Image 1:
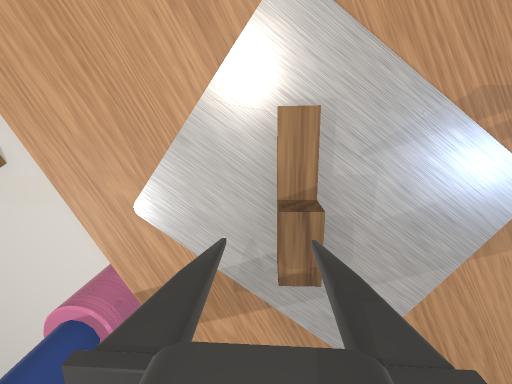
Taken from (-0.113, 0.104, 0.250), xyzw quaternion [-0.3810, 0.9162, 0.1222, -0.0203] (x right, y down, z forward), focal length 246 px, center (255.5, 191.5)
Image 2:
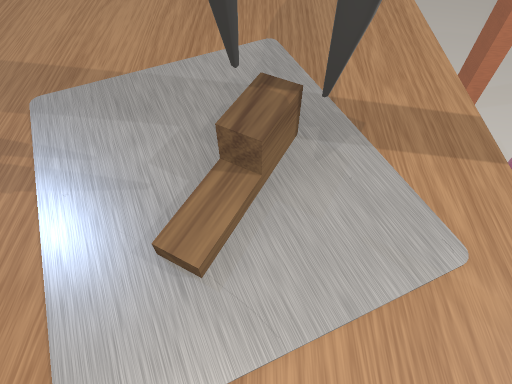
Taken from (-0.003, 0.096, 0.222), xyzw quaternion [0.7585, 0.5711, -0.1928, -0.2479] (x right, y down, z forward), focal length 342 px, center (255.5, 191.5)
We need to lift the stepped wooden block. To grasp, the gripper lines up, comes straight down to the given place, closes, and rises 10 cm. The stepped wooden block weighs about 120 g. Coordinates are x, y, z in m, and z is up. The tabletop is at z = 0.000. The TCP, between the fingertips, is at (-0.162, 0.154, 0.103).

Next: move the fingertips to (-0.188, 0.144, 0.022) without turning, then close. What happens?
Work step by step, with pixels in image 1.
Open fingertips: (266, 216) and (323, 217)
Their height above the table: 0.022 m
Way in: clear.
The fingers overlap it by 0.031 m from their tips.
Width at the pads: 0.037 m
Once gripped, the pads press on it head-on.
Weight: about 120 g
Center of mass: (297, 215), 0.002 m horizontally from the middle of where it's gripped
The pads can hold that.
Answer: It's held firmly, and lifts cleanly.

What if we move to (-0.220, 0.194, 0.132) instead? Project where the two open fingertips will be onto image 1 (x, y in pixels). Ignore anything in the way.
(241, 366) and (333, 371)

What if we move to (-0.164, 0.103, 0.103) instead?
(285, 189) and (377, 190)

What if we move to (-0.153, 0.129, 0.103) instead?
(243, 205) and (332, 207)

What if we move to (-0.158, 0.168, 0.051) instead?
(222, 222) and (286, 223)
